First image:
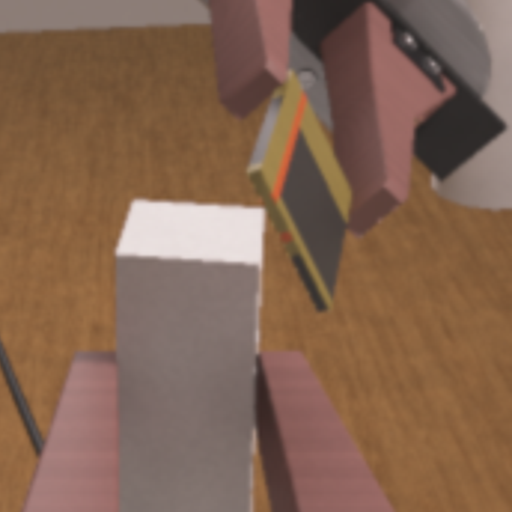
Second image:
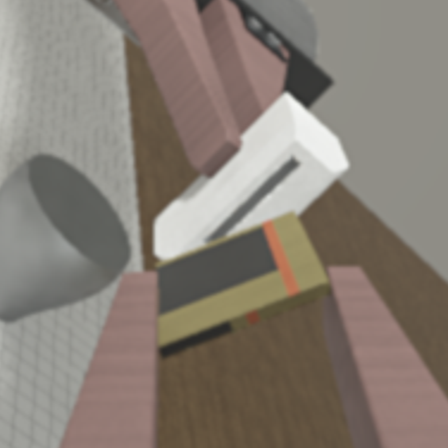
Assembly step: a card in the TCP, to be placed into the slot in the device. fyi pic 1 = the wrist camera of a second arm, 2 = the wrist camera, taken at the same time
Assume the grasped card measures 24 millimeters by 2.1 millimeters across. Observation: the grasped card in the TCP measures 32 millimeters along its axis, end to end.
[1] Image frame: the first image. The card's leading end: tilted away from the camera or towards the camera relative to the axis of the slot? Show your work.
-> Leading end at (289, 243)
30 mm back along its center line: (315, 139)
If it were straight, that would be at (291, 163)
The difference has a component of 26.5 px towards the camera
At about 5.83 px/mm, that's 26.5 / 5.83 = 4.5 mm
Its back end leans asin(4.5 / 30) = 9° that way, so its leading end points away from the camera
Answer: Away
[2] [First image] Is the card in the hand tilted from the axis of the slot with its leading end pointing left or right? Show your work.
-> Leading end at (289, 243)
30 mm back along its center line: (315, 139)
If it were straight, that would be at (291, 163)
The difference has a component of 21.9 px right
At about 6.31 px/mm, that's 21.9 / 6.31 = 3.5 mm
Its back end leans asin(3.5 / 30) = 7° that way, so its leading end points left
Answer: Left
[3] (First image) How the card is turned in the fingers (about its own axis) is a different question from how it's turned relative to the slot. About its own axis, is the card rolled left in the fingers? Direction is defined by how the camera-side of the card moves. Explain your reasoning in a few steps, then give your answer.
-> Across its leading end, its midline runs from (282, 245) to (296, 241)
Square in the fingers, that would run from (283, 247) to (294, 239)
So it's rolled about 20° right
Answer: No
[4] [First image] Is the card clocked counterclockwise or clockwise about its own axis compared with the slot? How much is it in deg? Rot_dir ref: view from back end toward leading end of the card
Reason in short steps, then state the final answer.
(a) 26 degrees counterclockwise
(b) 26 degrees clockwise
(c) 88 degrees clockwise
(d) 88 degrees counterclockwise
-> Across its leading end, its midline runs from (282, 245) to (296, 241)
Matched to the slot, that would run from (281, 242) to (297, 244)
So it's rolled about 26° clockwise
Answer: b
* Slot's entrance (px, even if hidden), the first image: (212, 333)
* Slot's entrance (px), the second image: (251, 203)
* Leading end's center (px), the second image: (227, 242)
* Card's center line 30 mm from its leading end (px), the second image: (243, 314)
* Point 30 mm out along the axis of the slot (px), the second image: (267, 289)
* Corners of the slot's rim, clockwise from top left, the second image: (203, 242), (292, 156), (301, 164), (212, 249)
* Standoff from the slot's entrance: 25.8 mm
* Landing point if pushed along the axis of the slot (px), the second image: (219, 174)
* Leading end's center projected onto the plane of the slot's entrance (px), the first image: (286, 337)
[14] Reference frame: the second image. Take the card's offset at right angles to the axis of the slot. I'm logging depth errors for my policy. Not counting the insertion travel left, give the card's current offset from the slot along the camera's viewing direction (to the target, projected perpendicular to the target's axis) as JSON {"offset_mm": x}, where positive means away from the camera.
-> {"offset_mm": -7.0}
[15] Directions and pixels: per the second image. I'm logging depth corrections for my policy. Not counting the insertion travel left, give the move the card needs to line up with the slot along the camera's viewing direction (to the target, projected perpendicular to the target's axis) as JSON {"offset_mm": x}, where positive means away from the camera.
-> {"offset_mm": 7.0}
